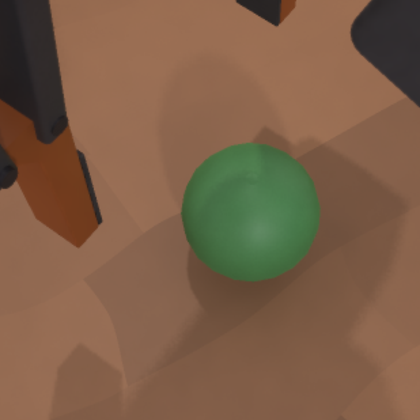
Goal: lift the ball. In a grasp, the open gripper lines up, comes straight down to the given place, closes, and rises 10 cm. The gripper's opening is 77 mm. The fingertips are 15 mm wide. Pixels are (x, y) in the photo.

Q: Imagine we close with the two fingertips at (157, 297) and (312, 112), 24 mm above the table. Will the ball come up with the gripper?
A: Yes
